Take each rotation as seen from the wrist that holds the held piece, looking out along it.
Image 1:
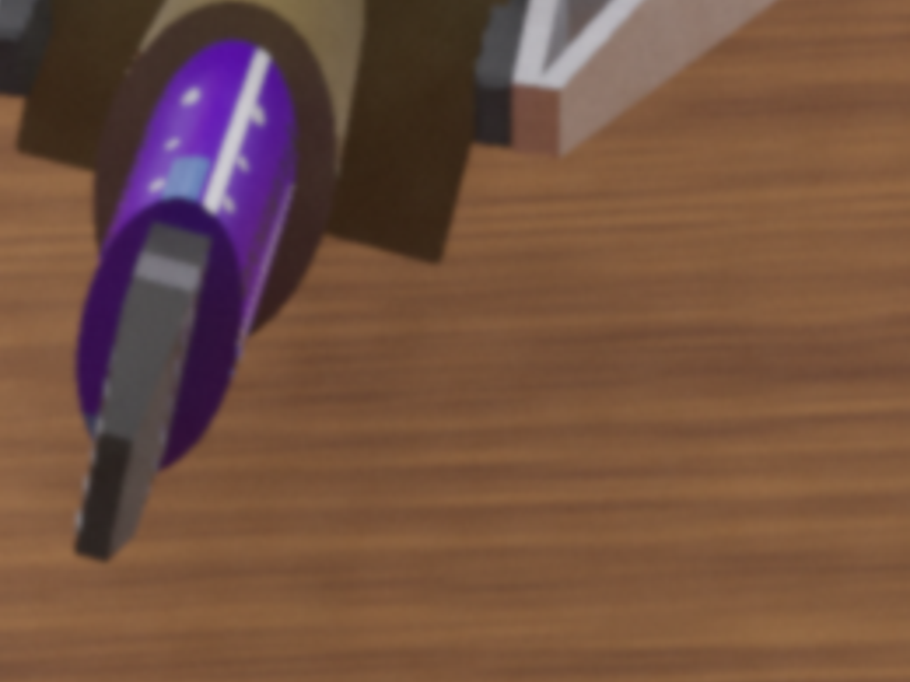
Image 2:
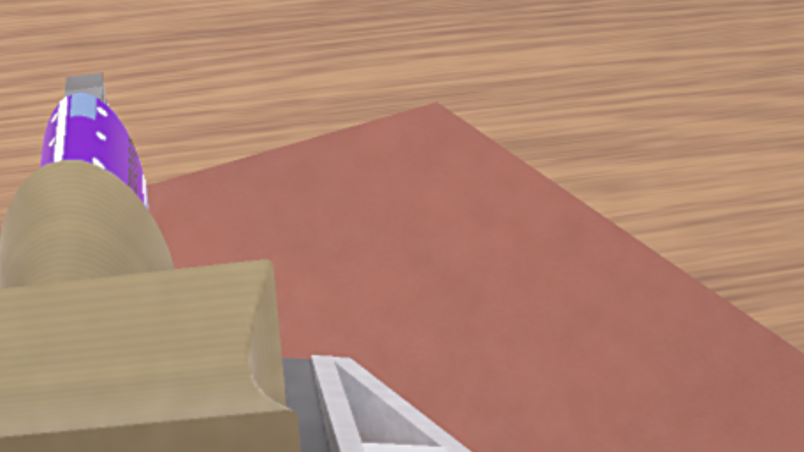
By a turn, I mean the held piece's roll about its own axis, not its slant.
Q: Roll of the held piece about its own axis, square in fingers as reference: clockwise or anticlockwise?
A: Anticlockwise

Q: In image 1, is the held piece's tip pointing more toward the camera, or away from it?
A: Toward

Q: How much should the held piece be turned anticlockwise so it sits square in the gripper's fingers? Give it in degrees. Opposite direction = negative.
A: -11
